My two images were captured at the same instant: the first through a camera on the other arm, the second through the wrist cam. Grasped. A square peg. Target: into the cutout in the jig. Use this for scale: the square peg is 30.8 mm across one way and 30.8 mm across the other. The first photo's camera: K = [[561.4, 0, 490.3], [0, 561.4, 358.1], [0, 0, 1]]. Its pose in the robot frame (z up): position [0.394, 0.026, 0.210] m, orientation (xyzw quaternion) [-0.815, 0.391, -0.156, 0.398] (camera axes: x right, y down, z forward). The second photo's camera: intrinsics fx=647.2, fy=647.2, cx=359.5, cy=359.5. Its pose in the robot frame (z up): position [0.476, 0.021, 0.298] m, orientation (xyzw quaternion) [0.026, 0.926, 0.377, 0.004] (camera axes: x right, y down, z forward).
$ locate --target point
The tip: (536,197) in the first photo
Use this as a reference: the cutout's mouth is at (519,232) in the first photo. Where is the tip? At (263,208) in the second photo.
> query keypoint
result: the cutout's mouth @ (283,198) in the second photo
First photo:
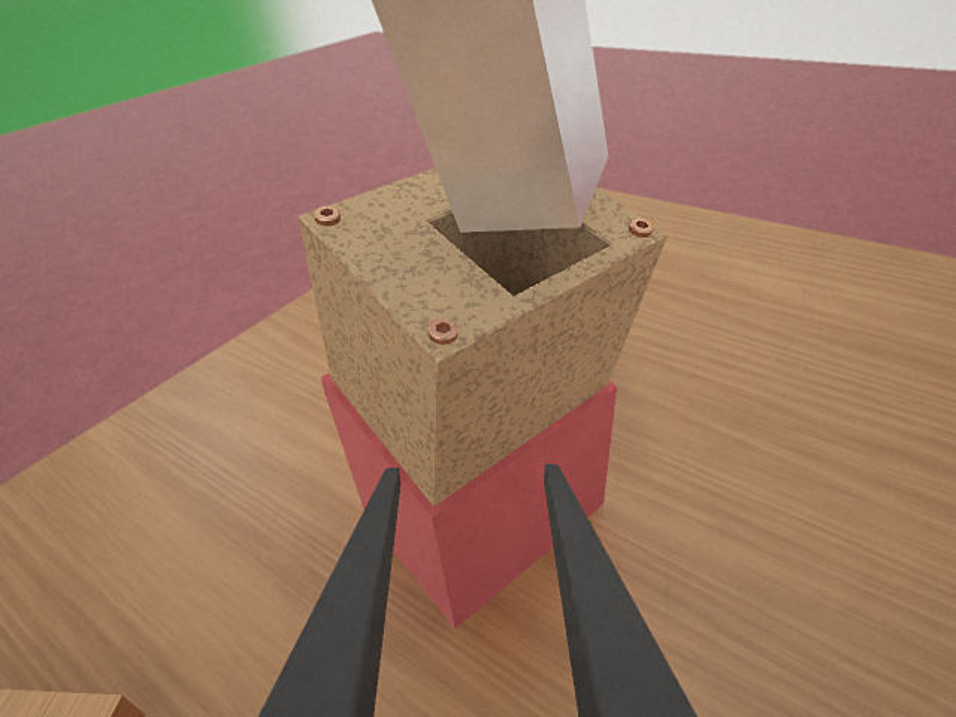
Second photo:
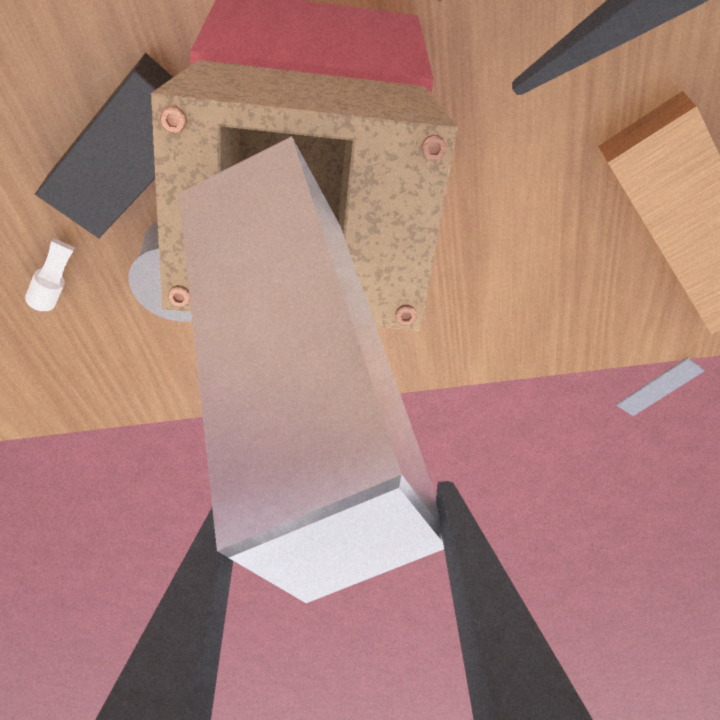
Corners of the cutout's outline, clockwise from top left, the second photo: (220,126), (353,141), (340,262), (219,252)
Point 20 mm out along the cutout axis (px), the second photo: (278,224)
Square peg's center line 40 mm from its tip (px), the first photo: (493,28)
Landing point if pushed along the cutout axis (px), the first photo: (531,225)

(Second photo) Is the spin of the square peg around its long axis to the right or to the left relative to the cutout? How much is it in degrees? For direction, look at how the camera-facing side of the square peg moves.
Left, 30°

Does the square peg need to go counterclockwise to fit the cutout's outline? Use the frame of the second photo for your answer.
No

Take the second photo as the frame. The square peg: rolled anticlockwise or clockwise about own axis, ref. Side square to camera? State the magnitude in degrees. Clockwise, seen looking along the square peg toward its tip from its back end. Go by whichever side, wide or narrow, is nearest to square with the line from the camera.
Anticlockwise, 16°

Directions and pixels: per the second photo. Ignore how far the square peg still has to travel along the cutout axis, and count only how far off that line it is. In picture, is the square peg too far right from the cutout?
No
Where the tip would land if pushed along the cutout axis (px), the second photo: (266,197)

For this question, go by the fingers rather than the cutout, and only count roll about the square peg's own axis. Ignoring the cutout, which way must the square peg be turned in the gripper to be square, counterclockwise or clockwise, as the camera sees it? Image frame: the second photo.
It must be turned clockwise in the gripper.

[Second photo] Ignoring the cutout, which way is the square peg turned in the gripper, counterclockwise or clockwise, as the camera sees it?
It's turned counterclockwise in the gripper.
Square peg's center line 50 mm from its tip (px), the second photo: (298,350)

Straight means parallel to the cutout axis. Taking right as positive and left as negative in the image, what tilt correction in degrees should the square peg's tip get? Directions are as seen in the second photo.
16°

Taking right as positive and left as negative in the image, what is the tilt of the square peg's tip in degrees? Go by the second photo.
-16°

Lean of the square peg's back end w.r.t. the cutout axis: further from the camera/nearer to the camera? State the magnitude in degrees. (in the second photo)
Further, 15°
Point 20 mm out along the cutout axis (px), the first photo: (530,162)

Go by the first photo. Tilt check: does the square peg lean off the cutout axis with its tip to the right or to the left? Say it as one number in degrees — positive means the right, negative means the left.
22

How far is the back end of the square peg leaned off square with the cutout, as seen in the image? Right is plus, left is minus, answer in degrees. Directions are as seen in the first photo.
-22°

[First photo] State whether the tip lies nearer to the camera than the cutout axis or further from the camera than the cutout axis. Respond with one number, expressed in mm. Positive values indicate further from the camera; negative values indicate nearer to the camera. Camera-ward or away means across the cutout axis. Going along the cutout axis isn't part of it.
3.6
